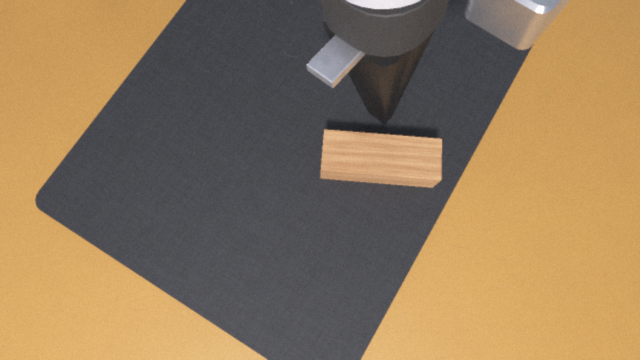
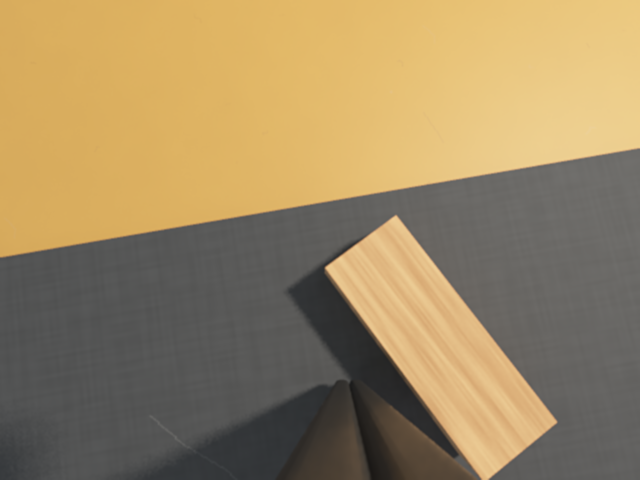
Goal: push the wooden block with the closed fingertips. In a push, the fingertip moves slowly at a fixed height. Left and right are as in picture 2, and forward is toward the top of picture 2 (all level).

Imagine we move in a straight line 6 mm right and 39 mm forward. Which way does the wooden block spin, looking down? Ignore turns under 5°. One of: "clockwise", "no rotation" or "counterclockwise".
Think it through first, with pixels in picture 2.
The push goes from [348, 400] to [364, 294].
In picture 2, it goes mostly up.
The center of mass is at [429, 339].
The push's line passes left of the center of mass.
Pushing up, left of the center of mass, turns it clockwise.
Answer: clockwise
